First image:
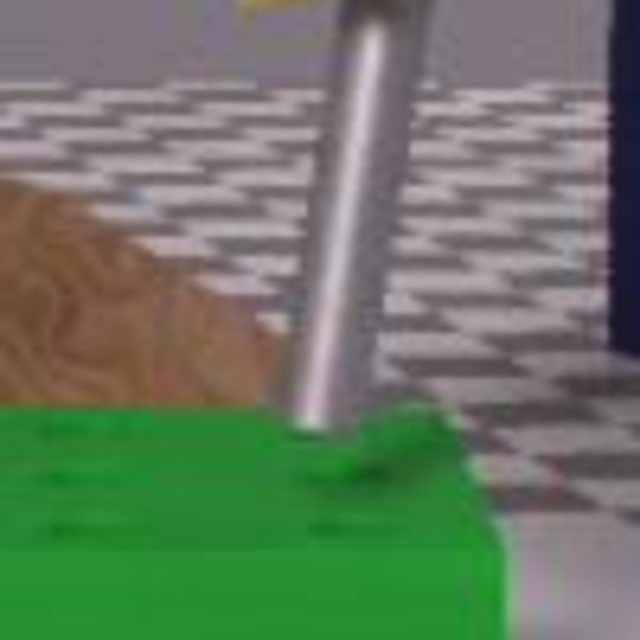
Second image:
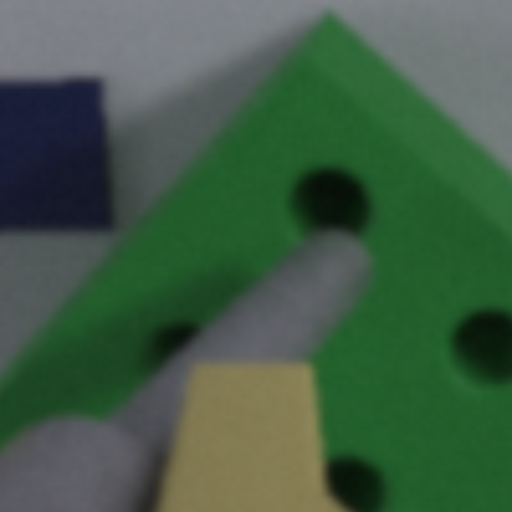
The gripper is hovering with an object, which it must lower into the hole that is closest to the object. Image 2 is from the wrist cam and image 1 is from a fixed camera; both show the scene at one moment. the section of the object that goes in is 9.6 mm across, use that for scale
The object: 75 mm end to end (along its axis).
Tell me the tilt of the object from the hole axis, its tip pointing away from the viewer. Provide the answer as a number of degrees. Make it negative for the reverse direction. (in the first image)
-12
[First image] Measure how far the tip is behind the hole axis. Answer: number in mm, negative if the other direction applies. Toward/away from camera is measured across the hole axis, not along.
2.0
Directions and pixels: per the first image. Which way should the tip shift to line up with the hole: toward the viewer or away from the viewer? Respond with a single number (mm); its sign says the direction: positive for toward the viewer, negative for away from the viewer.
2.0
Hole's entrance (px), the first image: [352, 524]
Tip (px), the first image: [316, 430]
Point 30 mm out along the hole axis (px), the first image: [350, 251]
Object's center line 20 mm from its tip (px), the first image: [346, 249]
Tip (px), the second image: [332, 268]
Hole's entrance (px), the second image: [328, 211]
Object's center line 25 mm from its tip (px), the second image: [252, 351]
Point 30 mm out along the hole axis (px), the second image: [308, 293]
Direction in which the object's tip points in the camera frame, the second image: [0.25, -0.24, 0.94]
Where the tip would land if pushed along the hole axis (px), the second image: [337, 242]
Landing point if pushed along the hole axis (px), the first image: [317, 520]
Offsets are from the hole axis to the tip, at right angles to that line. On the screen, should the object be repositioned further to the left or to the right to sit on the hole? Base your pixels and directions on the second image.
It should be repositioned further to the left.
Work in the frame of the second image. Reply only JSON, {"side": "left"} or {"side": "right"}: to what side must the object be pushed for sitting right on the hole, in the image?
{"side": "left"}
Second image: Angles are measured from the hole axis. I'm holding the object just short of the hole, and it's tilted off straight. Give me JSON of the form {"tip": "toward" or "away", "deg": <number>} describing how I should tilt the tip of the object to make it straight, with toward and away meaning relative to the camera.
{"tip": "away", "deg": 5}
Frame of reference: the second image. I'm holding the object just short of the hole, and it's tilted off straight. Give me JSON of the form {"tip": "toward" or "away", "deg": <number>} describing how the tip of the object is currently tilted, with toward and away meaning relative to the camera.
{"tip": "toward", "deg": 5}
